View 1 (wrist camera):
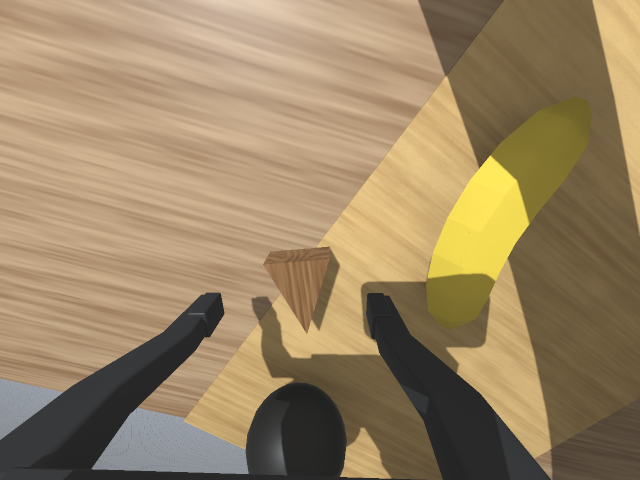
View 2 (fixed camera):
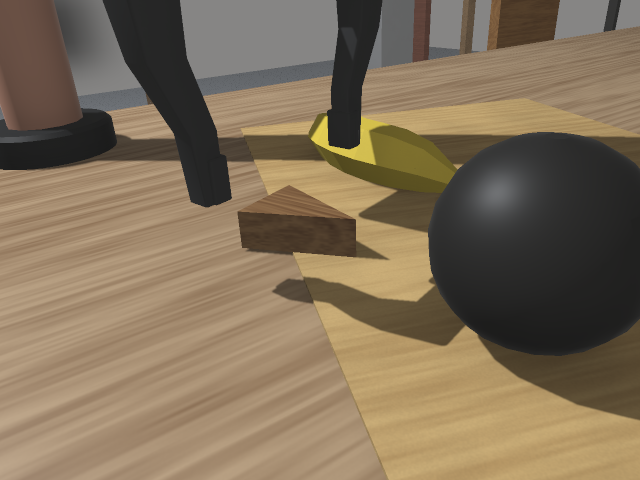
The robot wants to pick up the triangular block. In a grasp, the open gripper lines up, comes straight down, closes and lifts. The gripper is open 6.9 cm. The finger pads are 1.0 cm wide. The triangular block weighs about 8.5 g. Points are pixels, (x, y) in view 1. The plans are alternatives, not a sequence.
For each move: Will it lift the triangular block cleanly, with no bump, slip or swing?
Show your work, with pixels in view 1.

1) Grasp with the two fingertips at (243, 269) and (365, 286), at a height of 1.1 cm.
Way in: clear.
The fingers overlap it by 0.6 cm from their tips.
Width at the pads: 2.8 cm
Once gripped, the pads press on it about 20° from head-on.
Weight: about 8.5 g
Center of mass: (301, 280), 0.3 cm horizontally from the middle of where it's gripped
The pads can hold that.
Answer: Yes.

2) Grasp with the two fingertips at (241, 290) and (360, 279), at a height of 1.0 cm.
Way in: clear.
The fingers overlap it by 0.7 cm from their tips.
Width at the pads: 2.5 cm
Once gripped, the pads press on it about 20° from head-on.
Weight: about 8.5 g
Center of mass: (301, 280), 0.2 cm horizontally from the middle of where it's gripped
The pads can hold that.
Answer: Yes.
